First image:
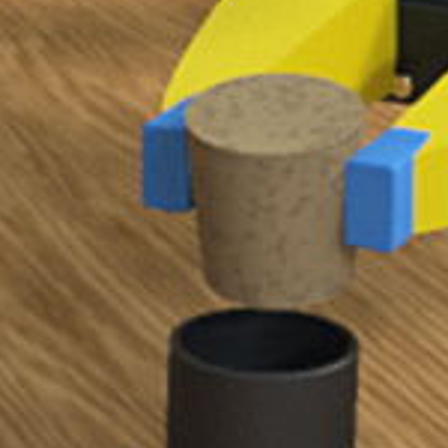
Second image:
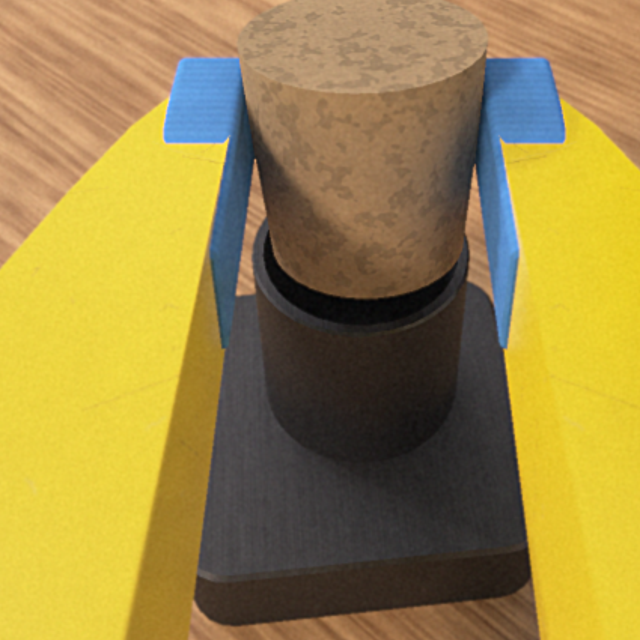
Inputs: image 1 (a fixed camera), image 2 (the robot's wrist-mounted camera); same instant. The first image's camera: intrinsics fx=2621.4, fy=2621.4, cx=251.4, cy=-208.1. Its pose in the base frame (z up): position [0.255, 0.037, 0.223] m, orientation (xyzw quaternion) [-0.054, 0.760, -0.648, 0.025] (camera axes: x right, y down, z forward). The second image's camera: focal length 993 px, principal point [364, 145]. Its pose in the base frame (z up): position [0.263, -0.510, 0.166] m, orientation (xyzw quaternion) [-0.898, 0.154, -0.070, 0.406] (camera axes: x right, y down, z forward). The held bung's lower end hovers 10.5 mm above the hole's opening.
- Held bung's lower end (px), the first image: [279, 270]
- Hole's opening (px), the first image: [264, 339]
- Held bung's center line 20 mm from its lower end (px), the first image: [276, 171]
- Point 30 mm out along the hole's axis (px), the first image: [269, 178]
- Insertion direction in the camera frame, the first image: [-0.03, 0.99, 0.16]
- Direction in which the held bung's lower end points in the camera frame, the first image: [0.03, 0.94, 0.33]
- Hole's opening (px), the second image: [360, 247]
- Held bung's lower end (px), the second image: [367, 237]
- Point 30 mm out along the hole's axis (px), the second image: [360, 99]
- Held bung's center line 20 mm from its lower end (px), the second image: [364, 116]
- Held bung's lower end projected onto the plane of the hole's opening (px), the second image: [367, 285]
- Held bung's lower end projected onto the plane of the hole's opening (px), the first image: [277, 325]

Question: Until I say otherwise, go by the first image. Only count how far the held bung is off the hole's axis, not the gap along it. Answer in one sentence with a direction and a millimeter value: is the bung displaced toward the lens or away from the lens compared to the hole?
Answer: It is displaced 7.4 mm away from the lens.

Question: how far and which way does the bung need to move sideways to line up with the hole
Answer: 2.3 mm left

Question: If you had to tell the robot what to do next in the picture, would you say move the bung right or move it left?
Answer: I'd say move it left.

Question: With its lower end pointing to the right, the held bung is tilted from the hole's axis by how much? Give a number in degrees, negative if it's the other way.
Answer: 3

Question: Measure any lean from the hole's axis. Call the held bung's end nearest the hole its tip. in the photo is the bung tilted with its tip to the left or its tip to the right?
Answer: right

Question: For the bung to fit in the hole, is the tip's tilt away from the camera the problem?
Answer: Yes

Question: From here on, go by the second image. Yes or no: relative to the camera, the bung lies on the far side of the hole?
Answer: No
